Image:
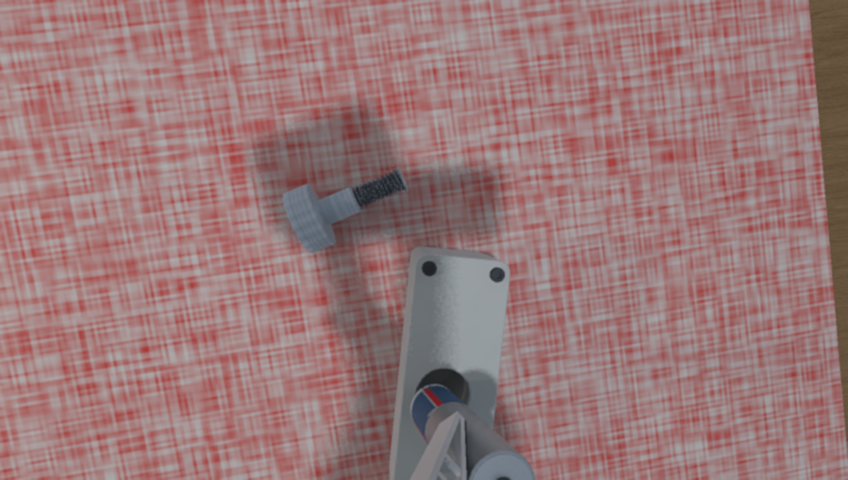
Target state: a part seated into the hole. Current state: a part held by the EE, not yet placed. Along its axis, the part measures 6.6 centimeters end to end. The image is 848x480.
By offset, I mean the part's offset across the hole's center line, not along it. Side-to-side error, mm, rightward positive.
-5.2 mm

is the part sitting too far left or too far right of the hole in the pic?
too far left

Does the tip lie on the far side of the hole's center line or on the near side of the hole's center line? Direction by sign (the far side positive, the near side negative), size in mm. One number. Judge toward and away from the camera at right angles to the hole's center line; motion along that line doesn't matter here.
2.9

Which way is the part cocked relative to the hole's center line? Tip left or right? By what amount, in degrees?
left, 11°

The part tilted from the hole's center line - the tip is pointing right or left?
left

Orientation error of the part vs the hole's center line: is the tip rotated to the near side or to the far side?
far side

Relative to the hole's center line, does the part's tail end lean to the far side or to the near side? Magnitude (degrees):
near side, 5°

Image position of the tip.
(432, 407)

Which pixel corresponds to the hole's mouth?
(443, 395)

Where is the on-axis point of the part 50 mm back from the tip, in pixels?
(479, 463)

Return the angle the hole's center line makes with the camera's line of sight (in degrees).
24°

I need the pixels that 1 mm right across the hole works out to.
2.5

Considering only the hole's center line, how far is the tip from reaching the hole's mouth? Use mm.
1.9 mm

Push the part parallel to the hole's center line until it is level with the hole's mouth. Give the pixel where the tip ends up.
(432, 405)
